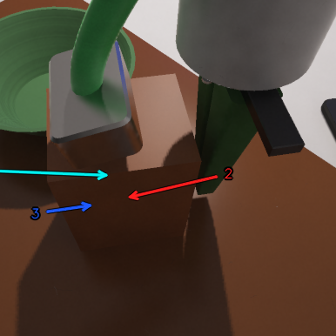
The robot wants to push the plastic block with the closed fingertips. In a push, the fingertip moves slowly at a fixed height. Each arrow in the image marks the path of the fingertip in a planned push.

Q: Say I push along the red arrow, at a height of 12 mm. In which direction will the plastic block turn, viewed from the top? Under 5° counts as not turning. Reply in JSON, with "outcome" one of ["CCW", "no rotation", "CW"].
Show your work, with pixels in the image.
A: The push goes from (216, 176) to (130, 197).
In the image, it goes mostly left.
The center of mass is at (123, 171). Projected to the push's height, it's at (126, 197).
The push's line passes through the center of mass.
Pushing left, through the center of mass, slides it with almost no turn.
Answer: {"outcome": "no rotation"}
